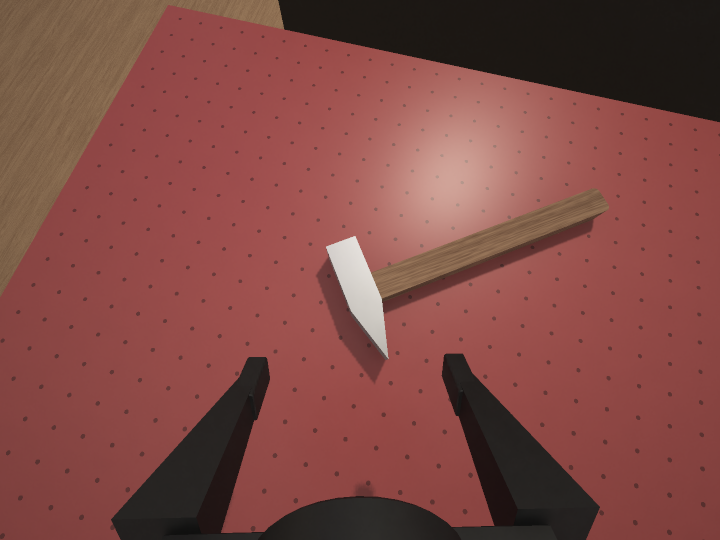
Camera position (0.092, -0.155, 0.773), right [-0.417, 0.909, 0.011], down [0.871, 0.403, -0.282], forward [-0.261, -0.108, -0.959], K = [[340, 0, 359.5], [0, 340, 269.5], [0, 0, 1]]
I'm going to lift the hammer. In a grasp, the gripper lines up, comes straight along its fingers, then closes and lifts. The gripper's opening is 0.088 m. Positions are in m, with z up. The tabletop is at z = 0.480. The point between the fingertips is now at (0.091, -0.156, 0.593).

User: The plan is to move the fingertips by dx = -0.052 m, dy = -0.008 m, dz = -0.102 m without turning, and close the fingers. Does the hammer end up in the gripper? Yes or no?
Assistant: Yes

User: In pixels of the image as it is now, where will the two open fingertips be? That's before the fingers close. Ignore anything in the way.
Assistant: (321, 306) and (426, 304)

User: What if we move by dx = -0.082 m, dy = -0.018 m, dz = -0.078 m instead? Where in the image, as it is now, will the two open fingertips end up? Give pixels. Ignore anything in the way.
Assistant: (324, 261) and (434, 259)

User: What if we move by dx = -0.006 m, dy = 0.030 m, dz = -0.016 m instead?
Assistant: (330, 382) and (490, 378)
